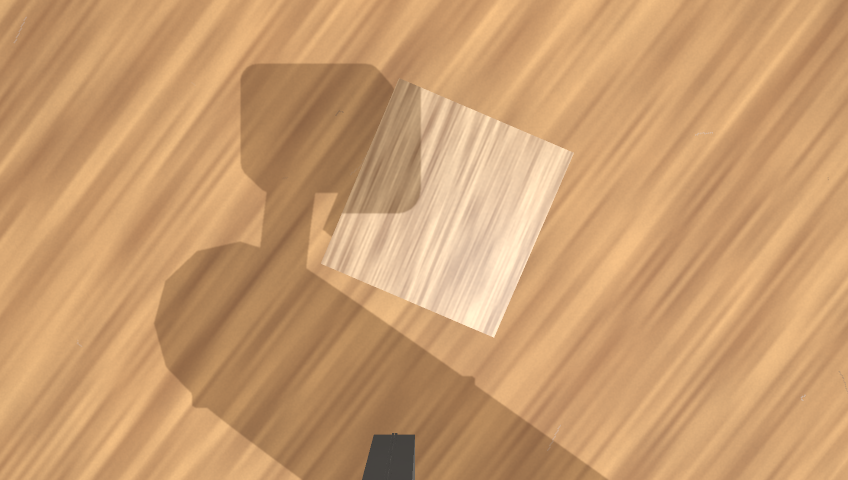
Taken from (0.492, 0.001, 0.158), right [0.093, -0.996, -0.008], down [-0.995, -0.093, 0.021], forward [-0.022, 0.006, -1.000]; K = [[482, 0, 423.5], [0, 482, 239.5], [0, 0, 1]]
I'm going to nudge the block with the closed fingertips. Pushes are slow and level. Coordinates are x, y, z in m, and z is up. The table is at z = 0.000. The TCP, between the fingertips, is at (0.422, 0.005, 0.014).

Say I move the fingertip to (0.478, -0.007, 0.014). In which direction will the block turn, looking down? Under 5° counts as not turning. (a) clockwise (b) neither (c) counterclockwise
c

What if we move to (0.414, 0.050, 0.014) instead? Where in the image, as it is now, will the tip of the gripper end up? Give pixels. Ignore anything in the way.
(246, 470)

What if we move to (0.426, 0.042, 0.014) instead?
(273, 431)

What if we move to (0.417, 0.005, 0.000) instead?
(396, 454)

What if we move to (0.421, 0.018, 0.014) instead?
(350, 457)

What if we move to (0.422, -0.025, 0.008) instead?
(491, 457)
